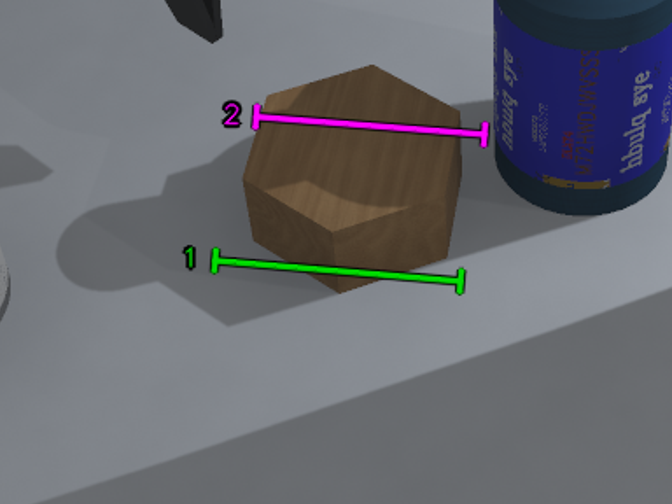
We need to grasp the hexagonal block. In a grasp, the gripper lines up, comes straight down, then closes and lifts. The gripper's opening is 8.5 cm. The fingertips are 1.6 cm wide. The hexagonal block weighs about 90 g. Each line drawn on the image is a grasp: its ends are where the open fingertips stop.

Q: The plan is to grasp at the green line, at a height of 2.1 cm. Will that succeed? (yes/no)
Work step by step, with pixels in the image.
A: Open fingertips: (215, 260) and (460, 281)
Way in: clear.
The fingers overlap it by 1.3 cm from their tips.
They meet a corner or a slope.
That's too steep for friction to hold.
Answer: no
